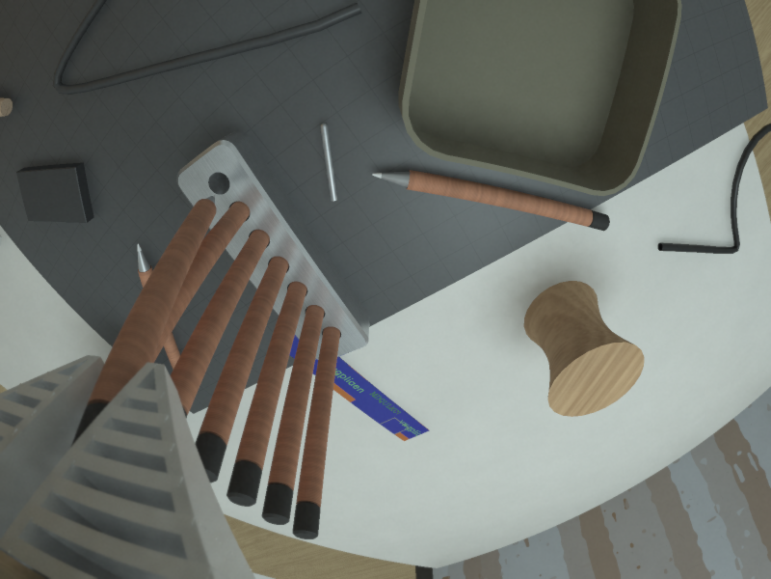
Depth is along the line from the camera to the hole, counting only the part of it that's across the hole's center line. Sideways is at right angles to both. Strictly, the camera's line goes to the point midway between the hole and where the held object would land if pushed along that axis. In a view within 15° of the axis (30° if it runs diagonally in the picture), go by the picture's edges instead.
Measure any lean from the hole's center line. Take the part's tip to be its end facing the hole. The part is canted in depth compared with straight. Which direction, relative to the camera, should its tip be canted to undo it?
Toward the camera
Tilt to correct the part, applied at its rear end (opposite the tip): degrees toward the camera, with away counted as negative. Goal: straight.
-10°
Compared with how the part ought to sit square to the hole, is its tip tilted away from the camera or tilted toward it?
Away from the camera
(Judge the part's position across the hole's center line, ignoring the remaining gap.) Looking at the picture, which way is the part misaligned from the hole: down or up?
Down
